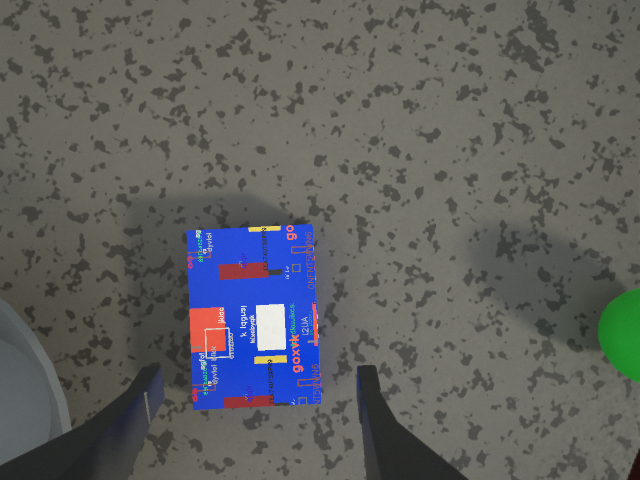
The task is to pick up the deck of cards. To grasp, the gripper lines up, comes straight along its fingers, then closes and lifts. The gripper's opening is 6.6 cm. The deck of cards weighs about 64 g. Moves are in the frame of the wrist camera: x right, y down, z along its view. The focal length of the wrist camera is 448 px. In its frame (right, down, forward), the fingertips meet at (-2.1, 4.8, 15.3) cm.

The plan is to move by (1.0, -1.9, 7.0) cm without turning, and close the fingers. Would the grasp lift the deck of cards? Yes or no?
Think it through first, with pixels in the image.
Open fingertips: (233, 298) and (366, 297)
Their height above the table: 0.1 cm
Way in: a finger hits the deck of cards at (224, 326).
Answer: No

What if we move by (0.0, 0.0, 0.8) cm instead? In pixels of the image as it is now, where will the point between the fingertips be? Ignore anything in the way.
(262, 375)

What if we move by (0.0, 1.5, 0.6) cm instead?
(262, 417)

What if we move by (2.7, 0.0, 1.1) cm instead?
(337, 372)
